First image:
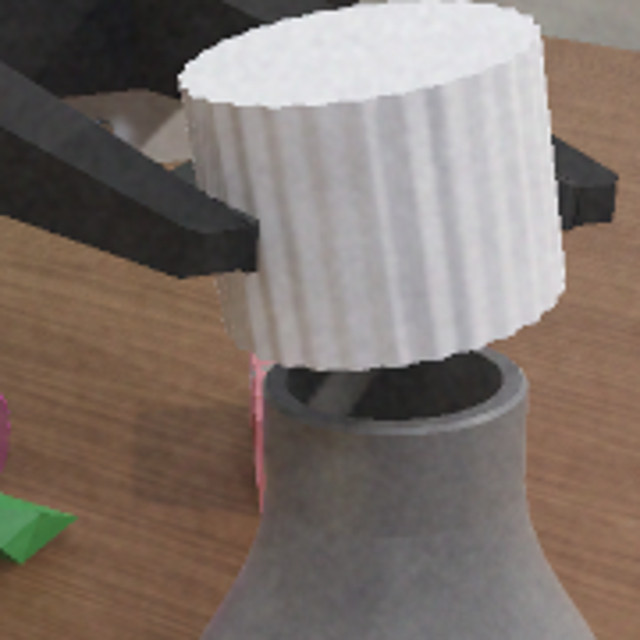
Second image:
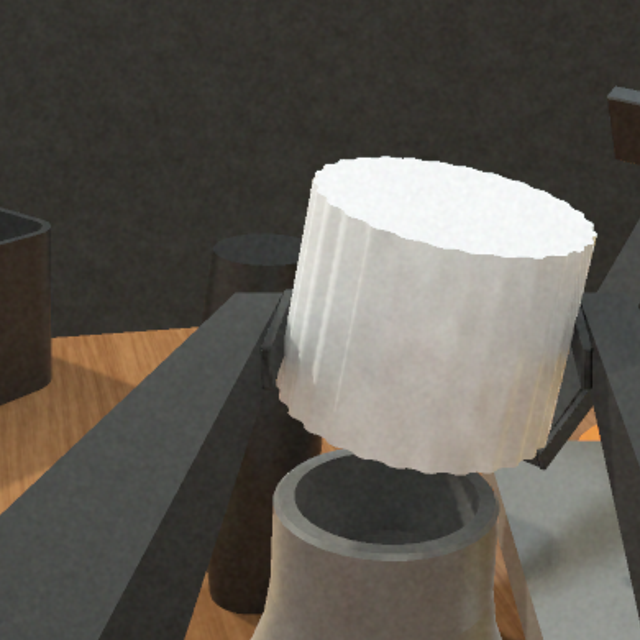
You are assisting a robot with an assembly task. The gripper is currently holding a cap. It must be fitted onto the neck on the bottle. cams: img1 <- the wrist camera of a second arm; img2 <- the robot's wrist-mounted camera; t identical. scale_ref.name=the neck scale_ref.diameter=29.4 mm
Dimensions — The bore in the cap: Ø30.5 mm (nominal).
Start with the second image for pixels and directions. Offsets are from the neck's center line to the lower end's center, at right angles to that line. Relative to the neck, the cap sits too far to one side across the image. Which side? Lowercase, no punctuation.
right

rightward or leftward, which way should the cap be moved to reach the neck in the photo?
leftward

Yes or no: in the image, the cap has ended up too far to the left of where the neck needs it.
No

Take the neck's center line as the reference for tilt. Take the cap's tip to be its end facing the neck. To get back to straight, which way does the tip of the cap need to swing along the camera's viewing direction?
Toward the camera

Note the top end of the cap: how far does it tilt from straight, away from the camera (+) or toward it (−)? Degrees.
-2°

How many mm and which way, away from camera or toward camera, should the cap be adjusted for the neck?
4.1 mm toward the camera.

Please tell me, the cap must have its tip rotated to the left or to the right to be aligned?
To the right.
